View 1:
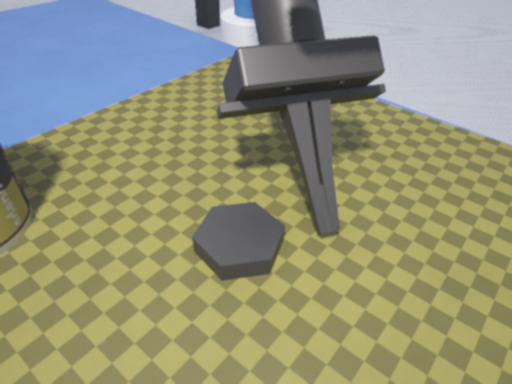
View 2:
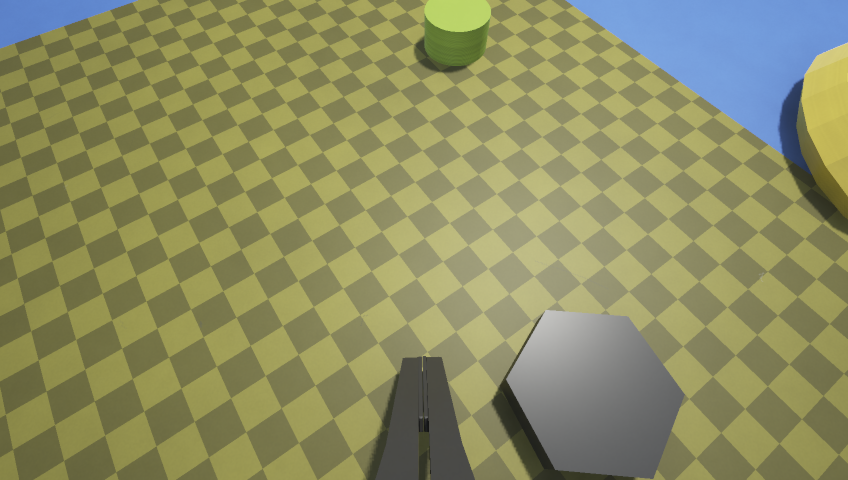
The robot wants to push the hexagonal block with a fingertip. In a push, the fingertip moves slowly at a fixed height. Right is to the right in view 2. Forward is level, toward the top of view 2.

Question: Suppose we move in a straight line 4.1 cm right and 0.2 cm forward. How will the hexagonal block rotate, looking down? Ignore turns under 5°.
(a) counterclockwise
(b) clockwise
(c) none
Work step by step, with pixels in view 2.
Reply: The push goes from (422, 362) to (538, 355).
In view 2, it goes mostly right.
The center of mass is at (587, 389).
The push's line passes above the center of mass.
Pushing right, above the center of mass, turns it clockwise.
Answer: b

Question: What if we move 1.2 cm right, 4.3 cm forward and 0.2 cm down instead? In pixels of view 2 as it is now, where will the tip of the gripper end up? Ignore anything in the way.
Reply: (451, 254)

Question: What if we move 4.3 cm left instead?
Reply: (299, 362)
